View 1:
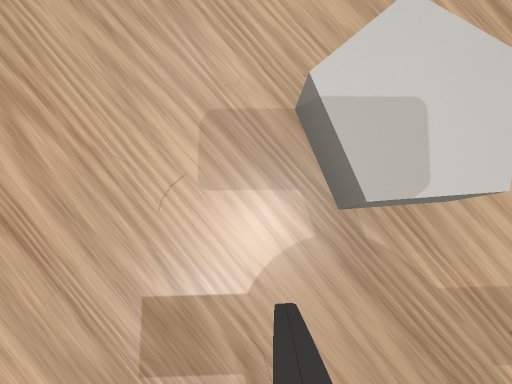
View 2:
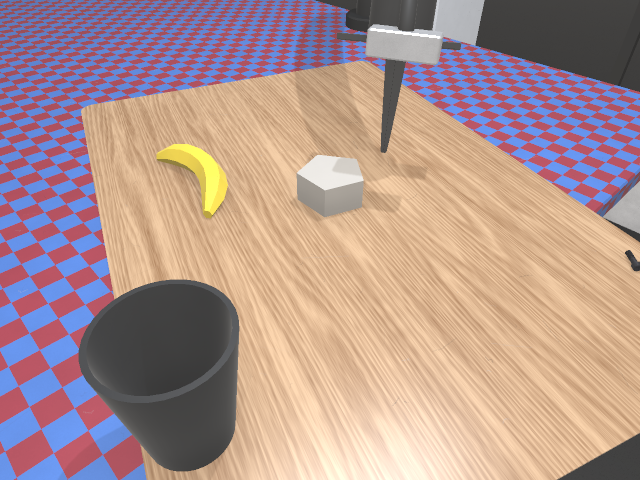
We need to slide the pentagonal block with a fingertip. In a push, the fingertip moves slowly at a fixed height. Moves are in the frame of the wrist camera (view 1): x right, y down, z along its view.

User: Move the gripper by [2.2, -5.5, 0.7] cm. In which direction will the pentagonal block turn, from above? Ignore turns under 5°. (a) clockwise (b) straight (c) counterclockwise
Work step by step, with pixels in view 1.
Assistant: The push goes from [284, 309] to [358, 116].
In view 1, it goes mostly up.
The center of mass is at [402, 117]. Projected to the push's height, it's at [417, 106].
The push's line passes left of the center of mass.
Pushing up, left of the center of mass, turns it clockwise.
Answer: a
